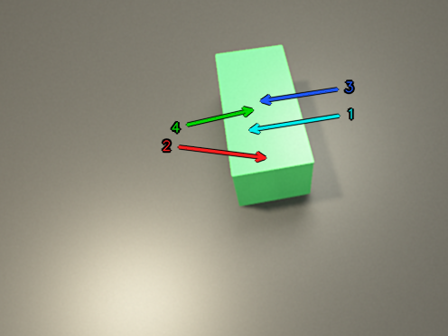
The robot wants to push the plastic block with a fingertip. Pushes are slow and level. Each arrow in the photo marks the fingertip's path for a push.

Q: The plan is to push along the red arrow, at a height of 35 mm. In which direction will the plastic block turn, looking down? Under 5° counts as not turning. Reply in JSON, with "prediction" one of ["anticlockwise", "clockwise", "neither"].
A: {"prediction": "anticlockwise"}
